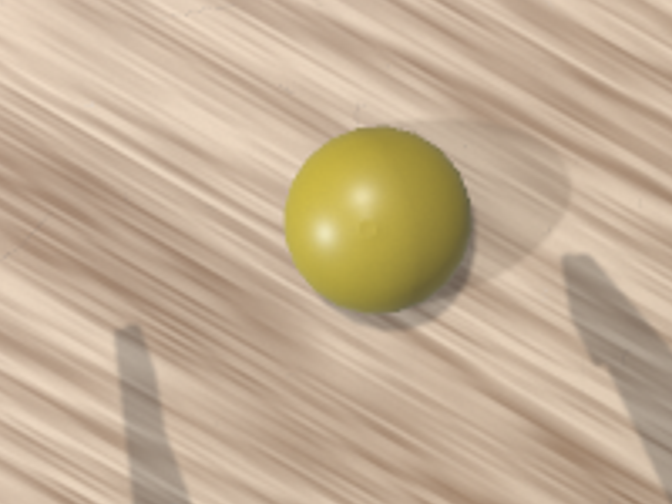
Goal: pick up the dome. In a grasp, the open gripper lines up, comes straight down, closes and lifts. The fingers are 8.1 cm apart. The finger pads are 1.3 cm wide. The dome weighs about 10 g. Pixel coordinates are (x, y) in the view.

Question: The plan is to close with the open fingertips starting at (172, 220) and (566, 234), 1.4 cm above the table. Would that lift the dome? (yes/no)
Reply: no
